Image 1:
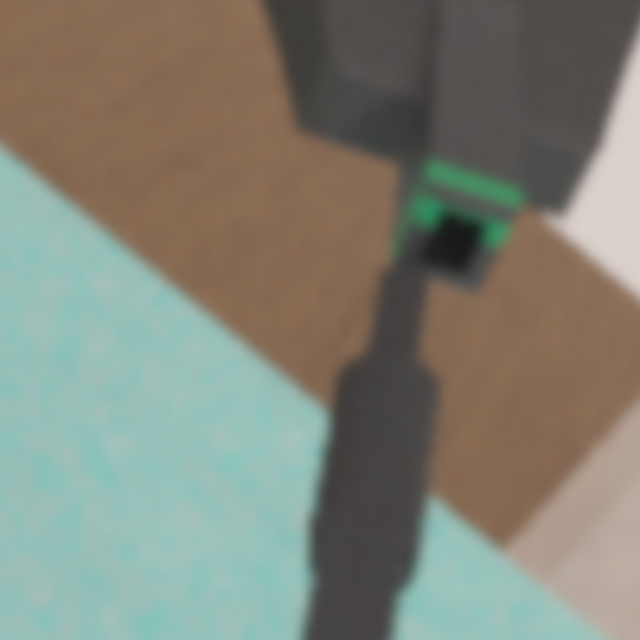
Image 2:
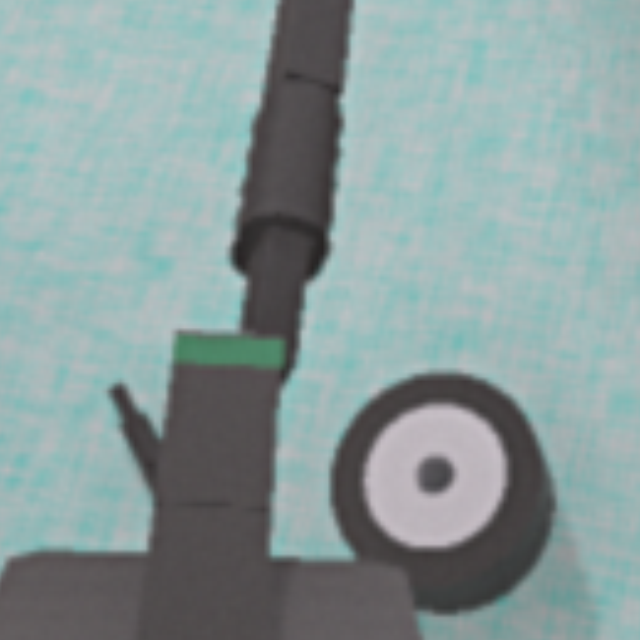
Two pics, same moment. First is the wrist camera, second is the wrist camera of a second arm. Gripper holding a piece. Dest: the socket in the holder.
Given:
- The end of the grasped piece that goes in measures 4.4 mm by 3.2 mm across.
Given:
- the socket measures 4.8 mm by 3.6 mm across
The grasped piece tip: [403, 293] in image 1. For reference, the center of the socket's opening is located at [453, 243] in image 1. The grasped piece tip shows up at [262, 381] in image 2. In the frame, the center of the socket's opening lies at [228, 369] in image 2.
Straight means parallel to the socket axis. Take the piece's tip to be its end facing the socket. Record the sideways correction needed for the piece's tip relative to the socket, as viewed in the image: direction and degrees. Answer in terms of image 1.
Left, 3°
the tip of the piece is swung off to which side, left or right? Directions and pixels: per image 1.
right
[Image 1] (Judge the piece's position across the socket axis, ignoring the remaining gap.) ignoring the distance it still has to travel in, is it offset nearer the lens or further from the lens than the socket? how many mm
further from the lens, 2.7 mm
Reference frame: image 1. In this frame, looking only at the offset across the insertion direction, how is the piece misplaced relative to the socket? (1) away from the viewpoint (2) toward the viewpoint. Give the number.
1
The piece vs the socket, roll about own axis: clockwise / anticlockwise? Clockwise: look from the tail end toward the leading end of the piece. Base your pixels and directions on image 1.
anticlockwise
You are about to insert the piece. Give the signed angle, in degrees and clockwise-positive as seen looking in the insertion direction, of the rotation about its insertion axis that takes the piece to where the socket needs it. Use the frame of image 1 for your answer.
+16°
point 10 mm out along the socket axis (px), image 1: [450, 342]
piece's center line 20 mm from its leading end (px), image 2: [293, 153]
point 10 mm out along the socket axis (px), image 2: [239, 242]
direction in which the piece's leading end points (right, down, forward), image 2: [-0.02, 0.59, -0.81]
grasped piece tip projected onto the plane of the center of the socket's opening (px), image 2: [260, 408]
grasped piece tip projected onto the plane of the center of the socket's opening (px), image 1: [404, 274]
